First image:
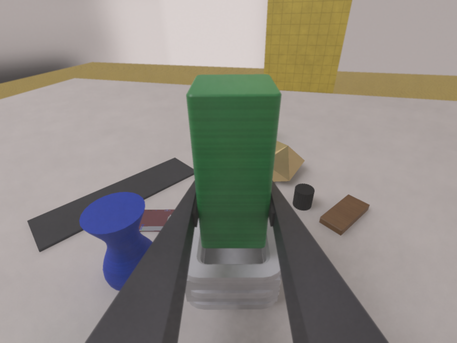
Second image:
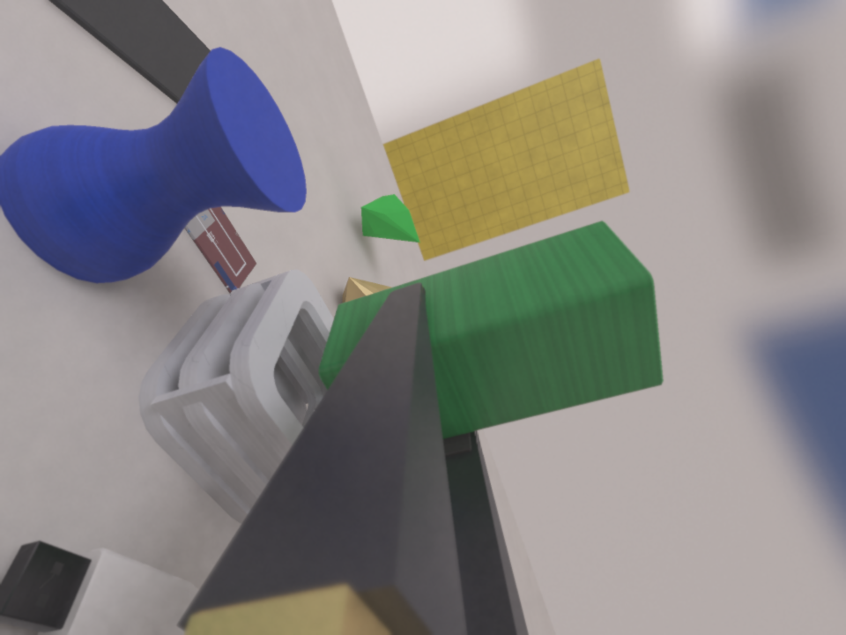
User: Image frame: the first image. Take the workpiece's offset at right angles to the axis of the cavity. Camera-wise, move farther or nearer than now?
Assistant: Farther
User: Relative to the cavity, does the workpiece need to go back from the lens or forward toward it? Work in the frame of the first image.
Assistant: Back from the lens, 1.5 mm.
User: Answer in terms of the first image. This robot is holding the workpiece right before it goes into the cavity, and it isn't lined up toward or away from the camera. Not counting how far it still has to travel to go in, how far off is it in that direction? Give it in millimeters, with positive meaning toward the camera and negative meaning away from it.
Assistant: +1.5 mm
